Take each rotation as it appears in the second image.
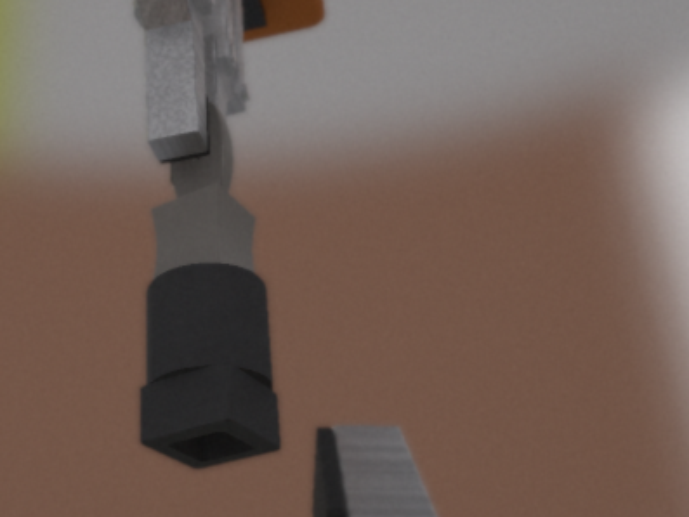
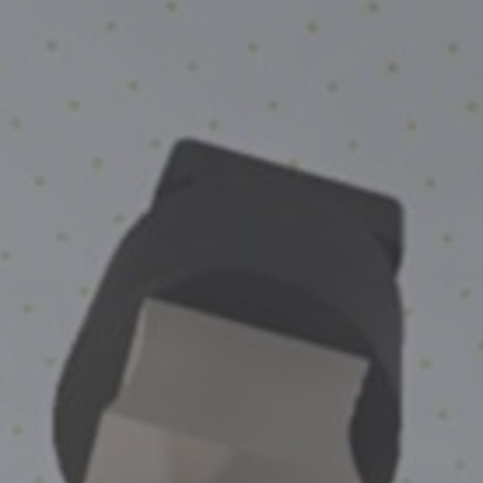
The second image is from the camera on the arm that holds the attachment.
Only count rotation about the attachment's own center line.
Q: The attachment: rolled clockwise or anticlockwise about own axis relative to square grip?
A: Clockwise
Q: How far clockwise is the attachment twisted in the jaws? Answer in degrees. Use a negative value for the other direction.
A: 16.3
